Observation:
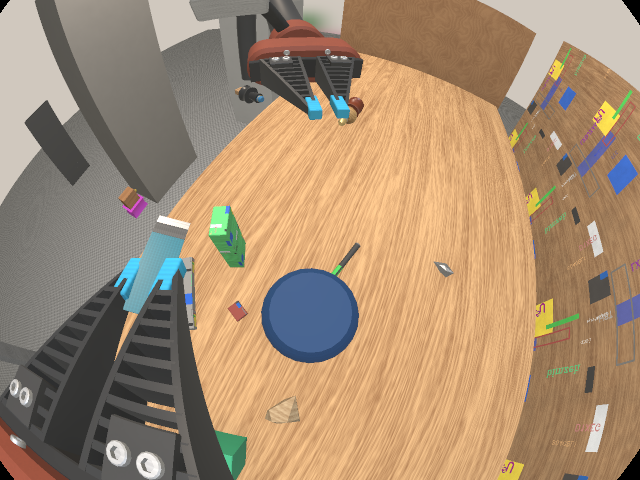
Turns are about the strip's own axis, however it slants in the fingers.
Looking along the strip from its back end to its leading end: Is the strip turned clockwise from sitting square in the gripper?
Yes
